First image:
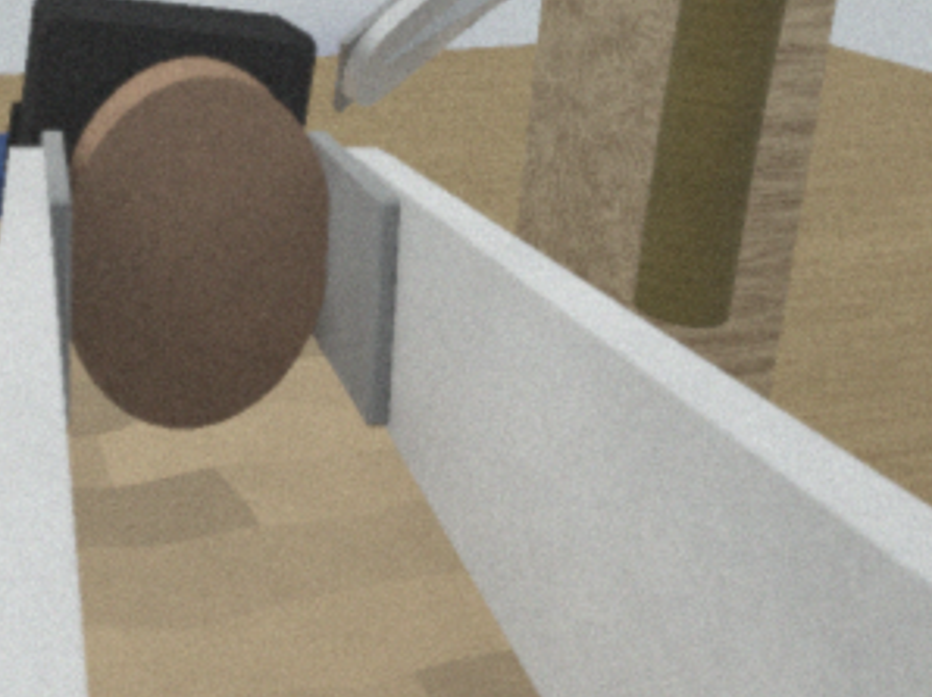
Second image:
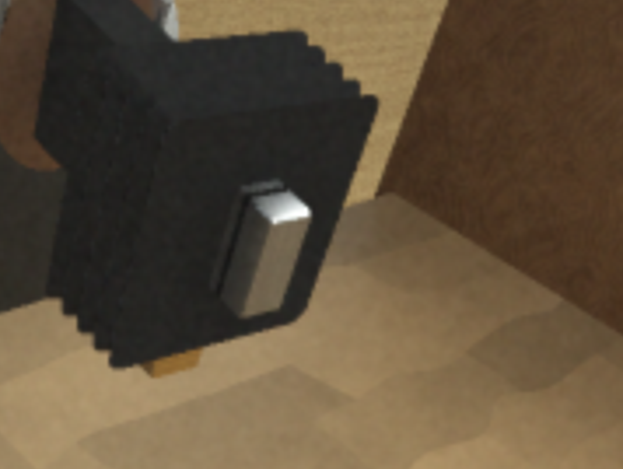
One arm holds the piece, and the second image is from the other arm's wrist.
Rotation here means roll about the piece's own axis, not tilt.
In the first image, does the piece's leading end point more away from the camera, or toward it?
Away
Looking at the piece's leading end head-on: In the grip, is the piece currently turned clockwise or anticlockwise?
Anticlockwise
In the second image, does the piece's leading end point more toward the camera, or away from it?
Toward
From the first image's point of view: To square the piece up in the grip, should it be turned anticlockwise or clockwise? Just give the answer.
Anticlockwise
